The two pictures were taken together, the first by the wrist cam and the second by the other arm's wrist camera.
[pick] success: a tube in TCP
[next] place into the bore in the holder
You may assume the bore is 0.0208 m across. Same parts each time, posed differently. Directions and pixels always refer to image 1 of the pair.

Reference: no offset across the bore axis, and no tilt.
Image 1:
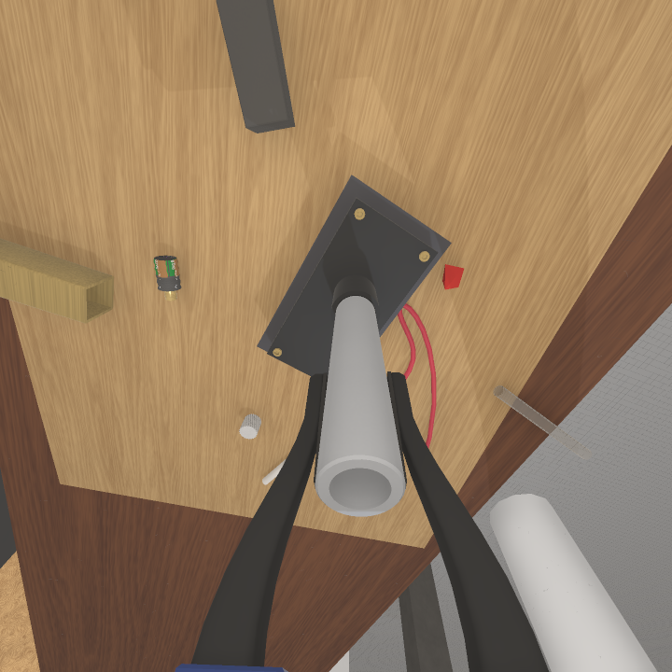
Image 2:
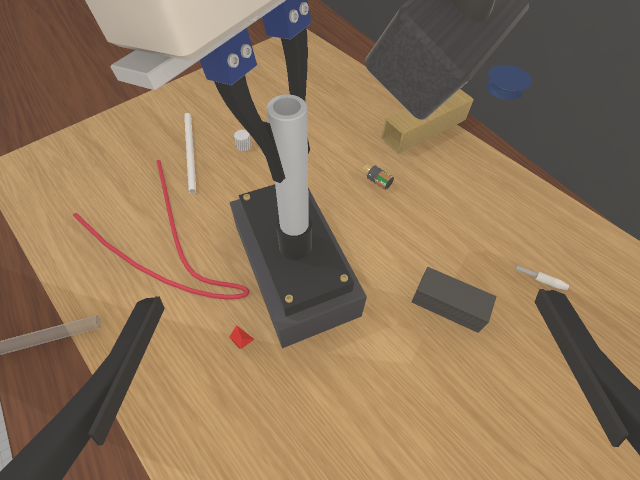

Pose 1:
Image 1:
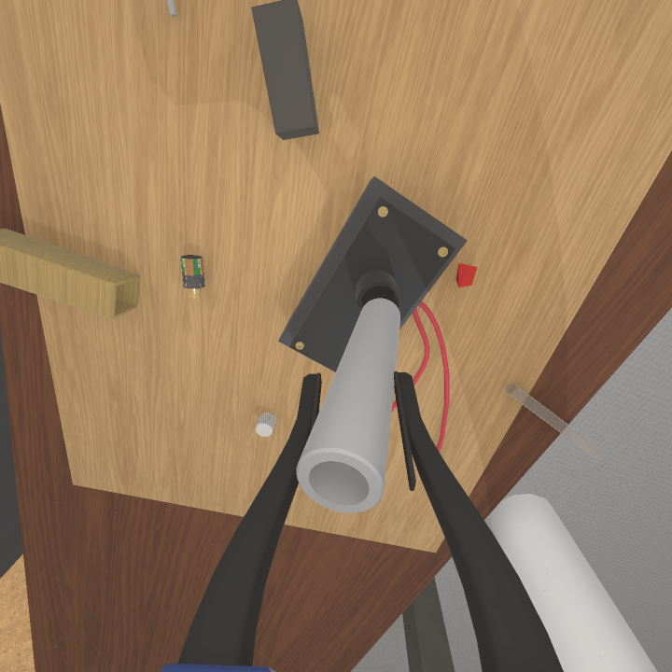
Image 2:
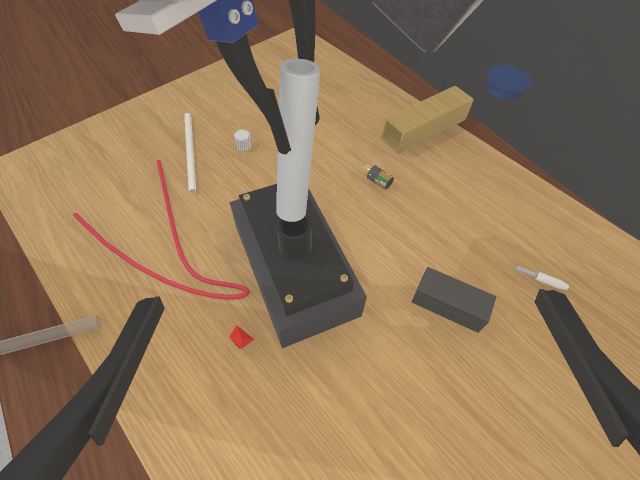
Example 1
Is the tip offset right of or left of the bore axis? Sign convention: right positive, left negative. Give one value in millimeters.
-1
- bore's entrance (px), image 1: x=379, y=304

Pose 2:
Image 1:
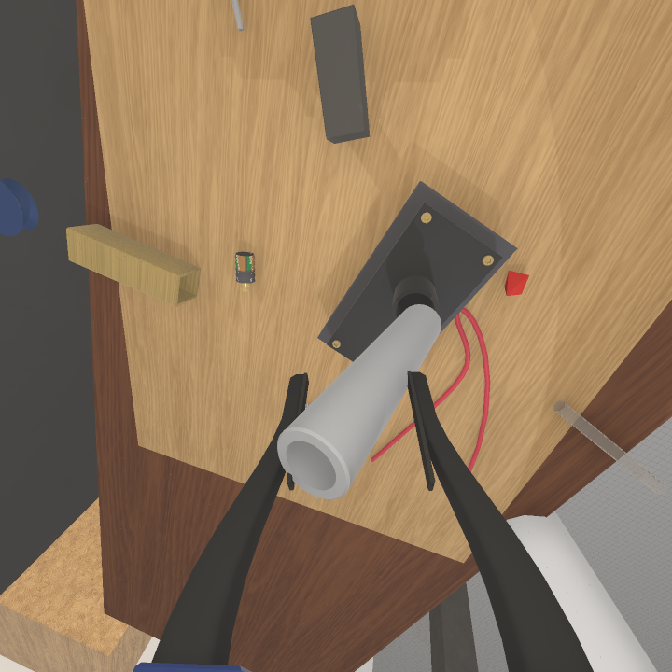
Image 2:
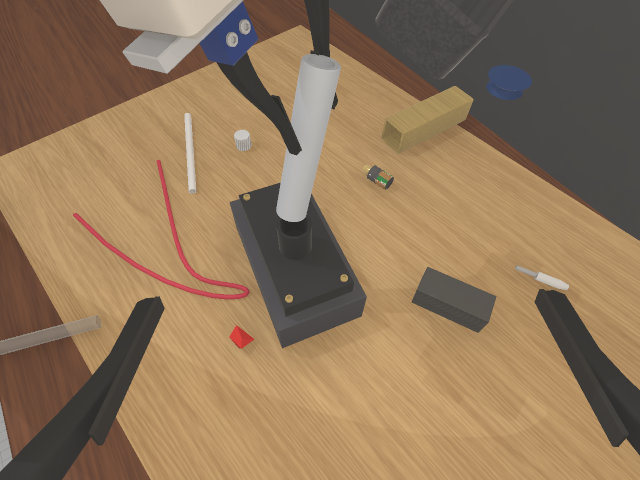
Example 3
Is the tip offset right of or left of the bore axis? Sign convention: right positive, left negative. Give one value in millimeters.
+2
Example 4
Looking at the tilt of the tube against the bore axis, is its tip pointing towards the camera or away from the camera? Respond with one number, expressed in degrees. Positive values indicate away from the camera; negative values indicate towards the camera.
+4.0
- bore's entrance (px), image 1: x=415, y=311
